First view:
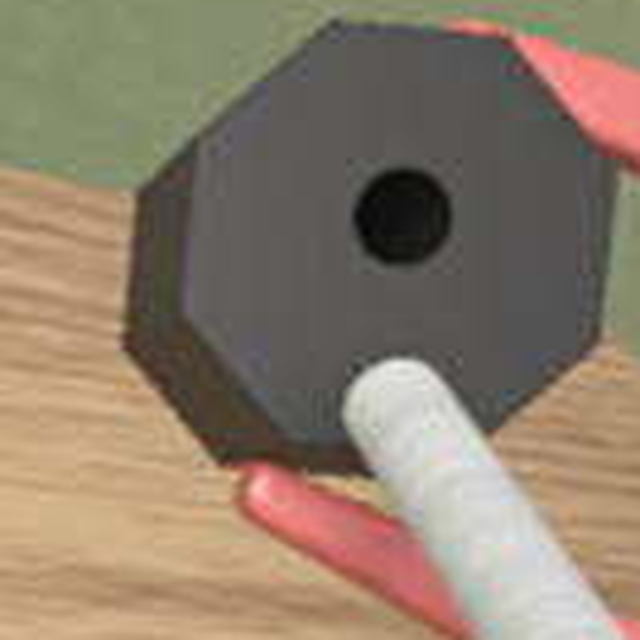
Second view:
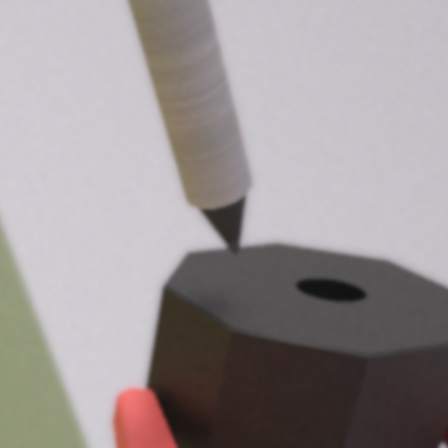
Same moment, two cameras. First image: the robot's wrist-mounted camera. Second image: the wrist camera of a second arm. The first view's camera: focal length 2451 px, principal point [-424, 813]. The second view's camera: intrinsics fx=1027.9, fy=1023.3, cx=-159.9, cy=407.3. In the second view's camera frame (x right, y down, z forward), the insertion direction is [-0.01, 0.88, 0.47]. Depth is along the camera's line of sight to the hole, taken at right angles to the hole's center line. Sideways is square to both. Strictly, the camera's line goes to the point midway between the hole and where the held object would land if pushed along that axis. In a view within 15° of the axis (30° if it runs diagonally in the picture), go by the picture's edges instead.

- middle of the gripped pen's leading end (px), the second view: [236, 252]
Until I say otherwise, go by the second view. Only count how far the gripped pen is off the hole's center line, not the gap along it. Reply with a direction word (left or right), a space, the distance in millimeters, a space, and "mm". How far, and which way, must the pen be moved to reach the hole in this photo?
right 13 mm
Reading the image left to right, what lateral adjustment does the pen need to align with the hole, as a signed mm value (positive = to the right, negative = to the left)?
+13 mm
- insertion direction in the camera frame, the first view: [0.03, -0.07, 1.00]
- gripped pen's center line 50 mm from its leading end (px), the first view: [527, 606]
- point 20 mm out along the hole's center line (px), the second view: [365, 151]
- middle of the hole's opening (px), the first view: [403, 217]
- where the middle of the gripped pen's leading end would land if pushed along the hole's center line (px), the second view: [228, 290]
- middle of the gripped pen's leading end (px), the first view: [365, 361]
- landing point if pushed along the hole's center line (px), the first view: [347, 368]
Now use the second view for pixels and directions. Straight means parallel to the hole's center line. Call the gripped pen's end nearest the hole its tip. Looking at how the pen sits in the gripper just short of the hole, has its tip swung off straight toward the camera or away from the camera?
Its tip has swung 21° away from the camera.
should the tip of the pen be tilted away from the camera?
no
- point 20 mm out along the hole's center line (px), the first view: [473, 176]
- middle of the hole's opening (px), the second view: [330, 289]
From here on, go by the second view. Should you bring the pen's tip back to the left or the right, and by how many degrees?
The left, 19°
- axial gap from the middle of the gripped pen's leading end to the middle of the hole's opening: 6 mm
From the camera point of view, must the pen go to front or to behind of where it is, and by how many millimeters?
To behind, 7 mm
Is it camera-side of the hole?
Yes.
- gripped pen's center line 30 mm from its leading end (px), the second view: [185, 63]
